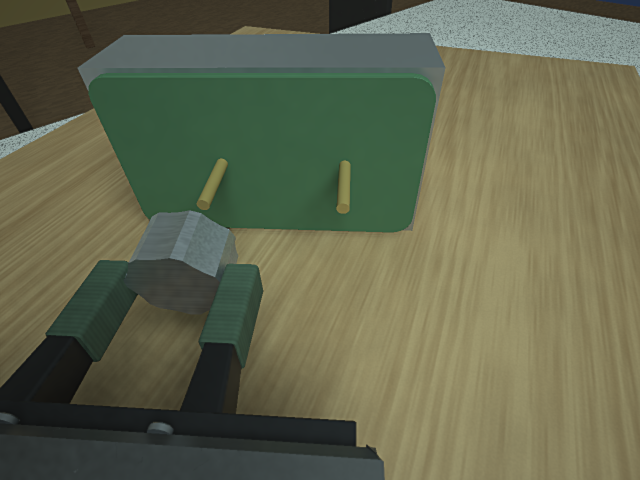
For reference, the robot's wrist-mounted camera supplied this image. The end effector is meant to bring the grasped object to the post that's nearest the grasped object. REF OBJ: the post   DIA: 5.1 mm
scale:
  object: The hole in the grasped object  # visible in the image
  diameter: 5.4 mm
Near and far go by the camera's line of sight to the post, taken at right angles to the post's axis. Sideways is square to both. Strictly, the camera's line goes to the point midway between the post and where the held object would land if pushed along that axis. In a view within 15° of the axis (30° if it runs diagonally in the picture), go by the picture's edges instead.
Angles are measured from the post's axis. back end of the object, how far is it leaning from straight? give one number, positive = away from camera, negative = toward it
+4°
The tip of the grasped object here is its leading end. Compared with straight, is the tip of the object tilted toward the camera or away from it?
The tip is tilted 4° toward the camera.
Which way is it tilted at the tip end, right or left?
left
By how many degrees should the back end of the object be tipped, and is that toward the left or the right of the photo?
2°, toward the left.
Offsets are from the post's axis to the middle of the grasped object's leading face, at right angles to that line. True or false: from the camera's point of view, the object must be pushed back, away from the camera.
True
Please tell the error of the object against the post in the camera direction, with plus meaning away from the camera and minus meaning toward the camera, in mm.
-2.9 mm
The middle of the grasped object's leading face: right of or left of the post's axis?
Right
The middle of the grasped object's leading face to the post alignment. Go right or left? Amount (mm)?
Left, 2.3 mm
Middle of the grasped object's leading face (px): (193, 241)
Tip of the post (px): (203, 205)
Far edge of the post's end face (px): (201, 209)
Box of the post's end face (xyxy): [196, 200, 209, 210]
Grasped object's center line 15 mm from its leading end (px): (180, 276)
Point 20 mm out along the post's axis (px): (186, 240)
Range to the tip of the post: 15.5 cm
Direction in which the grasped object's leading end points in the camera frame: [0.07, -0.75, 0.65]
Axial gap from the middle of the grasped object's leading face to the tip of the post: 21.7 mm
